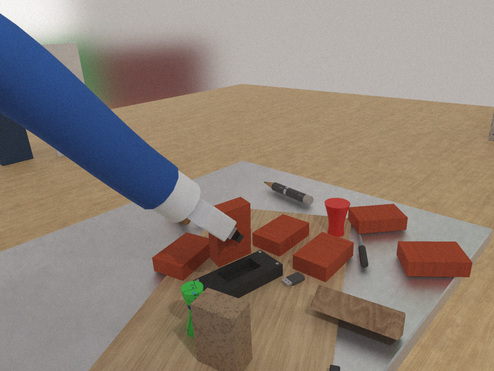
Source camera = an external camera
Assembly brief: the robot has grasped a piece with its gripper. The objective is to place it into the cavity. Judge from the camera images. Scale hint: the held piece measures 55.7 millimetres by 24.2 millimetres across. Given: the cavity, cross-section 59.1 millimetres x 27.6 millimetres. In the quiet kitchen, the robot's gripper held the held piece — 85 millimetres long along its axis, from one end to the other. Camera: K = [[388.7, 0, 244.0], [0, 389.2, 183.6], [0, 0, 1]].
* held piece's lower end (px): x=230, y=256
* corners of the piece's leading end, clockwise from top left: x=210, y=258, x=241, y=245, x=251, y=253, x=218, y=267
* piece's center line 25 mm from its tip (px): x=230, y=241
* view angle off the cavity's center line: 55°
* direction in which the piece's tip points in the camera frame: [0.02, 0.90, 0.44]
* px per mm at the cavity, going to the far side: 0.4
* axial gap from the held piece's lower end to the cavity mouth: 9.7 mm
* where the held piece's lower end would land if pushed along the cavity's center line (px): x=231, y=261
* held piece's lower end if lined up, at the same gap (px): x=238, y=264

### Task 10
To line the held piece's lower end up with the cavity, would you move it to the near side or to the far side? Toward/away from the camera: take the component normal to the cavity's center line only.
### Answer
near side

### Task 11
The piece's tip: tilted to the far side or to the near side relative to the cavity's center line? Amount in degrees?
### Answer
4° to the far side

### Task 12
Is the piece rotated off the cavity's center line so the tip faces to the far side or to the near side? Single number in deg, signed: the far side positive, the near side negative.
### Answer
+4

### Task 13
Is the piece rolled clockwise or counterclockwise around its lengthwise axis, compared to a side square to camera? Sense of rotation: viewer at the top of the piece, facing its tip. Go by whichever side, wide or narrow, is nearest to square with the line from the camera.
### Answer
counterclockwise

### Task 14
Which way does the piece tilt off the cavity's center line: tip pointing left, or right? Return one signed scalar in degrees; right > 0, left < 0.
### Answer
-2
